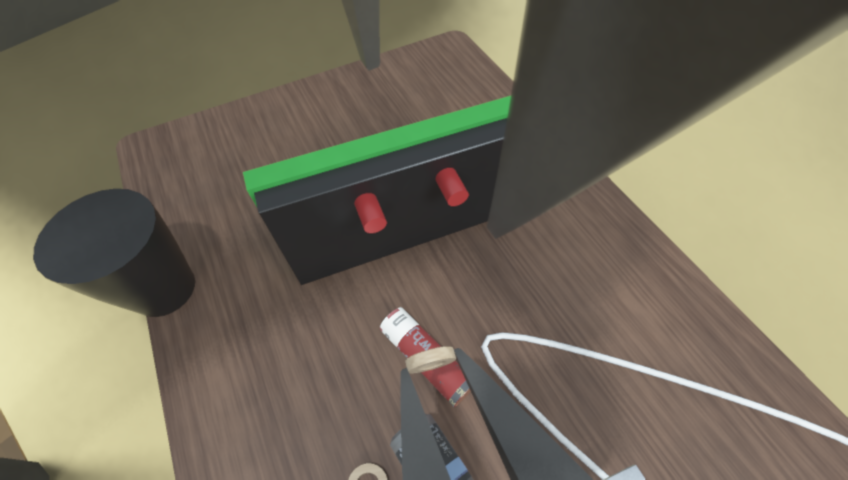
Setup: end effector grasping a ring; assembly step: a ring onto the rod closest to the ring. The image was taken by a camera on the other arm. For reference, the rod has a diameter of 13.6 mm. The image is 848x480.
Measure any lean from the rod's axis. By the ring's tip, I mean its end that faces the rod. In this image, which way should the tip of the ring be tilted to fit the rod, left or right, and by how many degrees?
Left, 7 degrees
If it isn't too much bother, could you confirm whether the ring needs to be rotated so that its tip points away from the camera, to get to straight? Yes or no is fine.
Yes
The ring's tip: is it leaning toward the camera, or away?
toward
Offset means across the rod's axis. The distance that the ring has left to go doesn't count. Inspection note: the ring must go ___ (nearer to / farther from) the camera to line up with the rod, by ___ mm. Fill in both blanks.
Farther from, 4 mm
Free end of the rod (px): (375, 225)
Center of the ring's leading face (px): (429, 354)
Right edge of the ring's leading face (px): (452, 347)
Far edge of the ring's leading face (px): (430, 358)
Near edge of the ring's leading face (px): (427, 350)
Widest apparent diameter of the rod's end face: 23 px
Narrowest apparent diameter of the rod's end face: 13 px
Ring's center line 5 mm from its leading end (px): (431, 364)
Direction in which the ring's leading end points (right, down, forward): [-0.26, -0.87, 0.41]
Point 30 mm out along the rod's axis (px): (392, 267)
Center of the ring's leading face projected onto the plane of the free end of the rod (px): (375, 221)
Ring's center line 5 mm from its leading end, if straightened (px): (433, 364)
